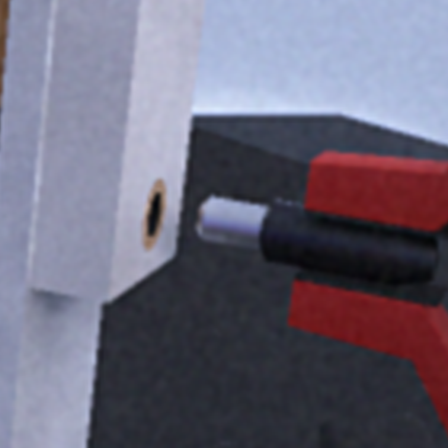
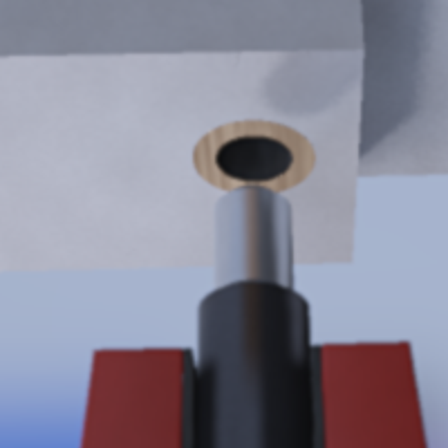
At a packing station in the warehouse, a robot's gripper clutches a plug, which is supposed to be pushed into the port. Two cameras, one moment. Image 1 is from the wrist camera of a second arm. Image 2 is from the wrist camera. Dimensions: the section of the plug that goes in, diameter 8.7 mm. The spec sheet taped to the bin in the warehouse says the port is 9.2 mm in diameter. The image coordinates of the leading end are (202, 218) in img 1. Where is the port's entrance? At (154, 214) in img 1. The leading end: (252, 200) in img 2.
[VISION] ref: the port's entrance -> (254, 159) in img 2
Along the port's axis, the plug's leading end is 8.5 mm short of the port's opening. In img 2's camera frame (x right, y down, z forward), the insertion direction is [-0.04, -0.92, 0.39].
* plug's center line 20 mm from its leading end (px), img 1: (301, 236)
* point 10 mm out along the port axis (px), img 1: (203, 223)
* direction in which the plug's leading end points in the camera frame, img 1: [-0.95, -0.19, 0.26]
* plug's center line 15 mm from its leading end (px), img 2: (254, 319)
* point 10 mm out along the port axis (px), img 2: (255, 231)
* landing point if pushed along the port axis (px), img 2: (251, 138)
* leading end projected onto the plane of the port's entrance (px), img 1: (160, 210)
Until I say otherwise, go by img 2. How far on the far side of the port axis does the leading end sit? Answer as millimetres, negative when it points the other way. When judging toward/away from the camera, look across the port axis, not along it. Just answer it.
-4.0
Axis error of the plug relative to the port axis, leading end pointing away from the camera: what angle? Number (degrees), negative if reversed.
0
